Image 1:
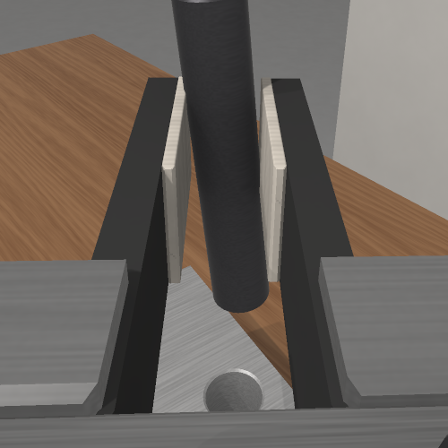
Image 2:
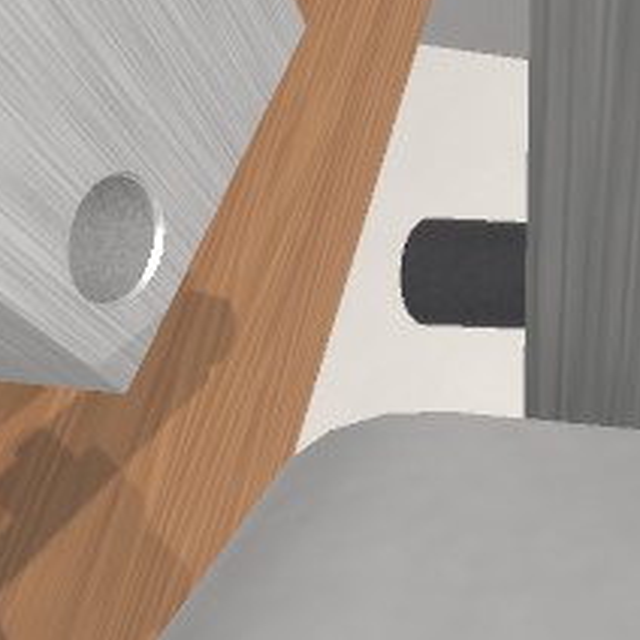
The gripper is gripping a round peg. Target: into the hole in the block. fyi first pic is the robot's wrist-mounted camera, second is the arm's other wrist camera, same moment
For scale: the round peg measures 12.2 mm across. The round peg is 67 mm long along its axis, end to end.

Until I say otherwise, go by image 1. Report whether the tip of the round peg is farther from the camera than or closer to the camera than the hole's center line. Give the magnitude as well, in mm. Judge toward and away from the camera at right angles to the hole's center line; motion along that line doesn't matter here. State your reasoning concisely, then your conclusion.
Image 1: tip at (241, 293), hole at (234, 394)
Image 2: tip at (419, 270), hole at (119, 240)
Let g be the gap along the axis, d the offset away from image 1's camera, and s the offset to the right in image 1
s ≈ 1.2 mm
In image 1 it looks 19.9 mm out along the axis: 0.58 g + 0.81 d - 0.01 s = 19.9
In image 2 it looks 26.7 mm out along the axis: 0.85 g + 0.46 d + 0.26 s = 26.7
Solving: g = 29.0 mm, d = 3.8 mm
Final answer: Farther, 3.8 mm
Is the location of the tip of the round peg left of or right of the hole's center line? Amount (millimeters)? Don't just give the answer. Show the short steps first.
Tip at (241, 293), hole at (234, 394)
Gap along the axis ≈ 29.2 mm
Pushed straight in, it lands at (239, 381)
Its miss has a component of 5.1 px right
Scale that way ≈ 4.18 px/mm
Offset = 5.1 / 4.18 = 1.2 mm
Final answer: Right, 1.2 mm
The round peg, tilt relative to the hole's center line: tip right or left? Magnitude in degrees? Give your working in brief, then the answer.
Tip at (241, 293)
50 mm back along its center line: (218, 84)
If it were straight, that would be at (245, 82)
The difference has a component of 26.9 px left
At about 5.75 px/mm, that's 26.9 / 5.75 = 4.7 mm
Its tail end leans asin(4.7 / 50) = 5° that way, so its tip points right
Final answer: Right, 5°
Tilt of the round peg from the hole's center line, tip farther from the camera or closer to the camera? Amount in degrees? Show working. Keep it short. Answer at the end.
If it were straight, the round peg would be seen about 45° from end-on
It's seen about 44° from end-on
Its tail end leans 45 - 44 = 1° closer to the camera, so its tip points farther from the camera
Final answer: Farther, 1°
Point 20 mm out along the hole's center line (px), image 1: (234, 335)
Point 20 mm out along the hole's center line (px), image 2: (319, 264)
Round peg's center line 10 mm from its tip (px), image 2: (510, 275)
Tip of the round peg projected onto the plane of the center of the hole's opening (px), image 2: (142, 237)
